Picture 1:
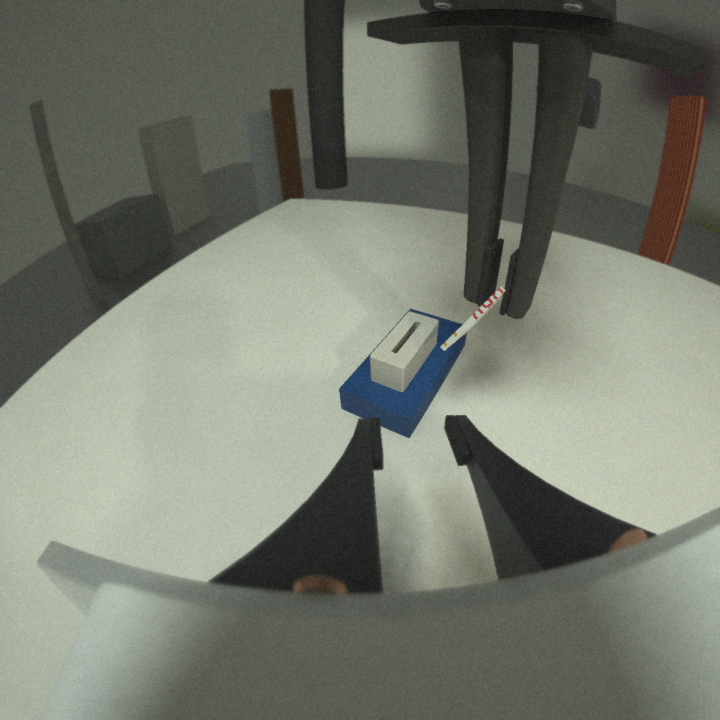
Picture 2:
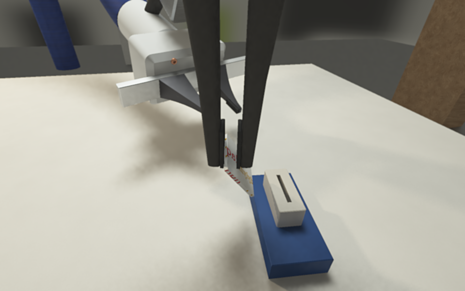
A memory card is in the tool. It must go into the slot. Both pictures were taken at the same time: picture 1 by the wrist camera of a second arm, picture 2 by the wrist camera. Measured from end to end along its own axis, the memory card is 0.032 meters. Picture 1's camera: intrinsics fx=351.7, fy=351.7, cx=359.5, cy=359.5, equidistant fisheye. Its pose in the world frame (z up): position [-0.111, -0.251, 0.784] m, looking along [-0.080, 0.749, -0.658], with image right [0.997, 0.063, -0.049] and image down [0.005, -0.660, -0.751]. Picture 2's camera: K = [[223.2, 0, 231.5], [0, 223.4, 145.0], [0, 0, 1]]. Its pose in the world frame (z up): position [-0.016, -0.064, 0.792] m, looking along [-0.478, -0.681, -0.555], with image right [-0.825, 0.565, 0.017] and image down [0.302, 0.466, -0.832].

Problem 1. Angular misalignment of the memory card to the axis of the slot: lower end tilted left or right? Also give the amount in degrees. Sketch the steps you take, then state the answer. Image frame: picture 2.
Lower end at (250, 179)
30 mm back along its center line: (227, 153)
If it were straight, that would be at (254, 137)
The difference has a component of 22.8 px left
At about 1.85 px/mm, that's 22.8 / 1.85 = 12.3 mm
Its top leans asin(12.3 / 30) = 24° that way, so its lower end points right
Answer: right, 24 degrees
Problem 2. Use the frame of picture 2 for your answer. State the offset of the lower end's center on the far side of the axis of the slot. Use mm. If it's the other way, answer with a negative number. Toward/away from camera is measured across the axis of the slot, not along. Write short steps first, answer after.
Picture 2: lower end at (250, 179), slot at (283, 187)
Picture 1: lower end at (453, 340), slot at (406, 336)
Let g be the gap along the axis, d the offset away from picture 2's camera, and s the offset to the right in picture 2
s ≈ -20.7 mm
In picture 2 it looks 0.4 mm out along the axis: 0.73 g + 0.68 d + 0.06 s = 0.4
In picture 1 it looks -0.5 mm out along the axis: 0.79 g - 0.44 d + 0.42 s = -0.5
Solving: g = 7.3 mm, d = -5.5 mm
Answer: -5.5
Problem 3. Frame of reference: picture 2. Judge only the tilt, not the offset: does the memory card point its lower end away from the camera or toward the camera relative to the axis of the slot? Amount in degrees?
away, 23 degrees
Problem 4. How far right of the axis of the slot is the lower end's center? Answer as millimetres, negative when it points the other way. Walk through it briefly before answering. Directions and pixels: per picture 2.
Lower end at (250, 179), slot at (283, 187)
Gap along the axis ≈ 7.3 mm
Pushed straight in, it lands at (250, 187)
Its miss has a component of 33.1 px left
Scale that way ≈ 1.59 px/mm
Offset = 33.1 / 1.59 = 20.8 mm
Answer: -20.8
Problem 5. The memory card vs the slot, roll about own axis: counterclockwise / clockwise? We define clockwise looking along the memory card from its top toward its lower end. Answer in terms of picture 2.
clockwise
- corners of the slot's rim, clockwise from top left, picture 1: (415, 321), (421, 322), (396, 353), (390, 351)
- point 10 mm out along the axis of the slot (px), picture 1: (407, 317)
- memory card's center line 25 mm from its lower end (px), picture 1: (496, 297)
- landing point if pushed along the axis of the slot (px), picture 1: (451, 354)
